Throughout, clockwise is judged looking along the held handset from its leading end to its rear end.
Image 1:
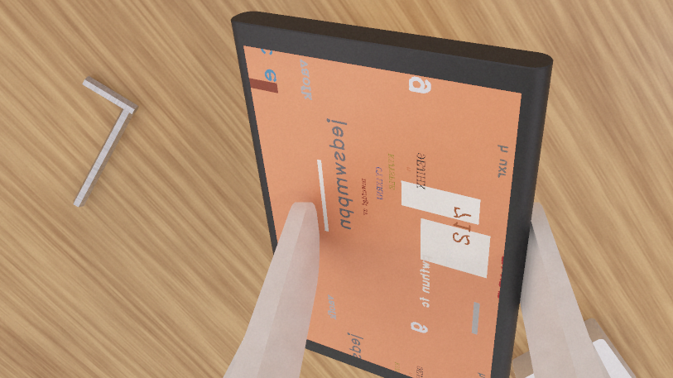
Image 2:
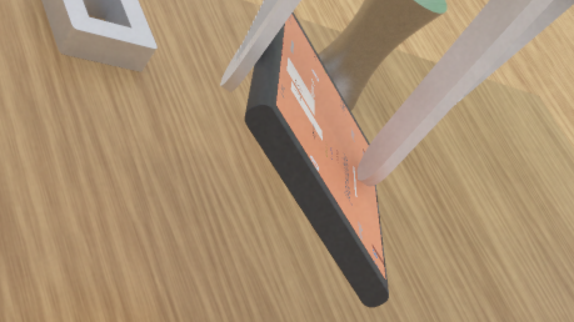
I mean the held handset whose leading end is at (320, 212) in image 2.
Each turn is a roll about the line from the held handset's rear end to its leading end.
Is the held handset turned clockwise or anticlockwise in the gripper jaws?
clockwise

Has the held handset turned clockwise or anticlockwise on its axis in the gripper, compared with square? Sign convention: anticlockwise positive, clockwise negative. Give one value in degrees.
-23
